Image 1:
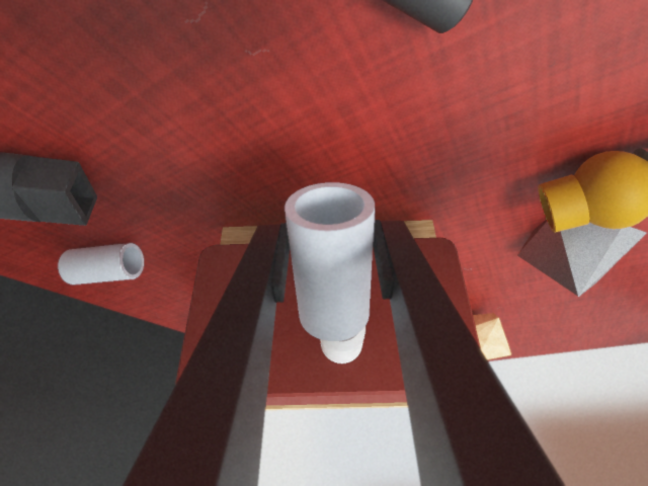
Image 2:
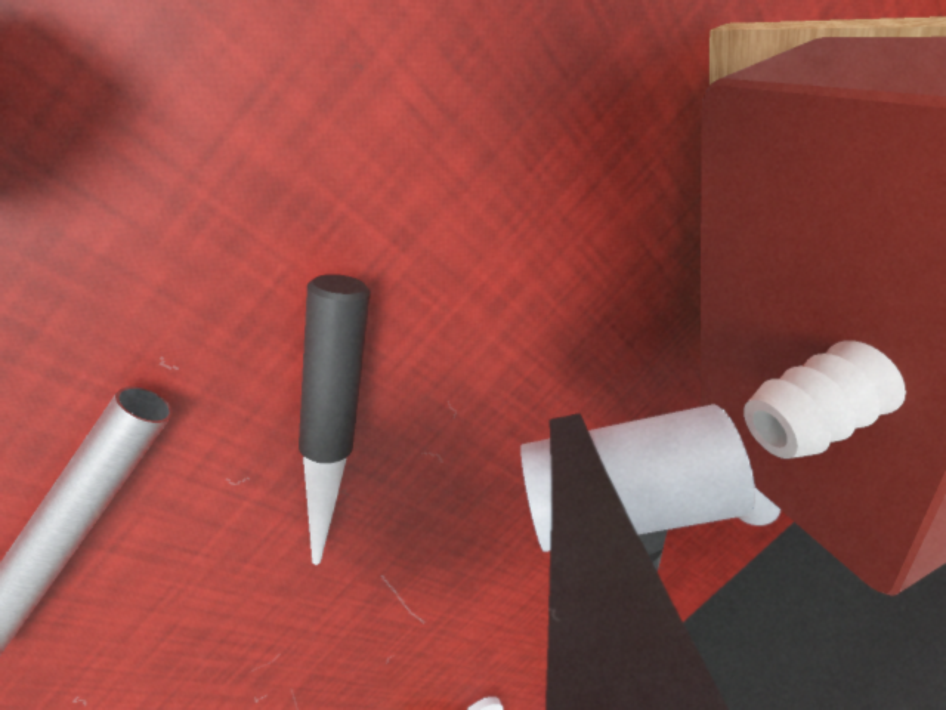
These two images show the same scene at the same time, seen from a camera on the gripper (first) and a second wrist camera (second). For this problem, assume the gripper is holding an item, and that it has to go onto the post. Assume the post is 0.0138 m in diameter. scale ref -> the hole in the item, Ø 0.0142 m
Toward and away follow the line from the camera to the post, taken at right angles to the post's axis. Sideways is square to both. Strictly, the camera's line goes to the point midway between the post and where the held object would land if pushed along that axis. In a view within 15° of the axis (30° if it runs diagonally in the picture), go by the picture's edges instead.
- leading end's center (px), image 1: (333, 312)
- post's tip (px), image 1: (341, 322)
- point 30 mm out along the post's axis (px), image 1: (343, 277)
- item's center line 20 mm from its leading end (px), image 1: (331, 255)
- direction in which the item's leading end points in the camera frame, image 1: [0.04, 0.78, 0.62]
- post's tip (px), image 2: (769, 428)
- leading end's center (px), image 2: (730, 457)
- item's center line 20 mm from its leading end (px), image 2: (610, 481)
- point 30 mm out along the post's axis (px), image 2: (616, 514)
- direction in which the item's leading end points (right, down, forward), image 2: [0.96, -0.23, -0.14]
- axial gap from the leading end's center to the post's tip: 7.8 mm
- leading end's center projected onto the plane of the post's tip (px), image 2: (767, 437)
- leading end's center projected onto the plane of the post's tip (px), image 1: (334, 322)
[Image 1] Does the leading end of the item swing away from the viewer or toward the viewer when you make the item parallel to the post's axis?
away
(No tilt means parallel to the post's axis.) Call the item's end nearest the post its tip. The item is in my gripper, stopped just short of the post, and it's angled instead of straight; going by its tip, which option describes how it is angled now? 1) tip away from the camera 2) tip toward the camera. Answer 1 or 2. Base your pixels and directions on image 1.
2
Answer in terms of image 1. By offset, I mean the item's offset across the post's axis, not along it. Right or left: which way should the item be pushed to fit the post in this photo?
It should be pushed to the right.
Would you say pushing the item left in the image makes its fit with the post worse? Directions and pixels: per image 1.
Yes
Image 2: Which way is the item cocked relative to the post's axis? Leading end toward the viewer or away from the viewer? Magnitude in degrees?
11 degrees toward
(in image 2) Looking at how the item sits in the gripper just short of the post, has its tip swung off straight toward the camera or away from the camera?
Its tip has swung 11° toward the camera.
